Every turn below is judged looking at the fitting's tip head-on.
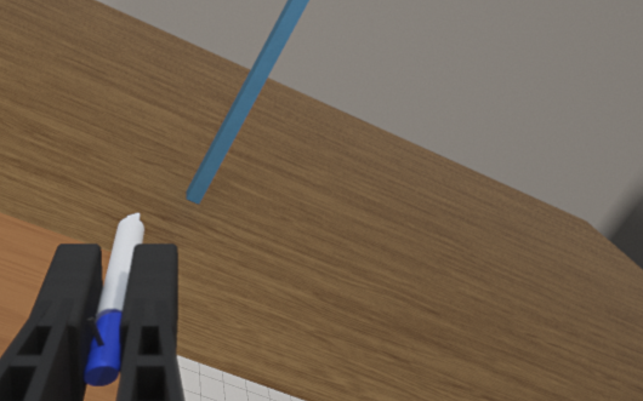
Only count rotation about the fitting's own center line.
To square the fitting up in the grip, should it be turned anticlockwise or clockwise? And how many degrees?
18 deg anticlockwise

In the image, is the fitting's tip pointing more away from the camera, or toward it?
Away
